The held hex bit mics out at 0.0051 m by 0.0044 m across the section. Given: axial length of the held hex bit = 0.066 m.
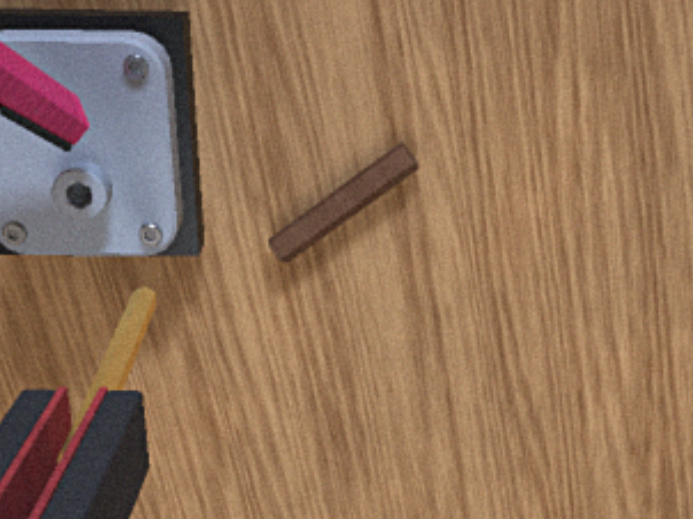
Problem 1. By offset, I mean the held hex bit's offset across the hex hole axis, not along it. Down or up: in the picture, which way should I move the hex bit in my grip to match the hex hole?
up

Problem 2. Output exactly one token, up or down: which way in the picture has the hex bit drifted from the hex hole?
down

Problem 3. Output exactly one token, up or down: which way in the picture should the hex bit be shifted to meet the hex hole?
up

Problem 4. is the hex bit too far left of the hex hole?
no

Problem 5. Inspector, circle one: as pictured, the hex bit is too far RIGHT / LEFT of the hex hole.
Right

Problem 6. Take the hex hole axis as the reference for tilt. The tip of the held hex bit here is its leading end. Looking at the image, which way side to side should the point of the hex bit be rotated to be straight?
Right

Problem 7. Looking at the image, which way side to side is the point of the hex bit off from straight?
Left

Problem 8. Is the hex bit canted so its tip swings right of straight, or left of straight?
Left
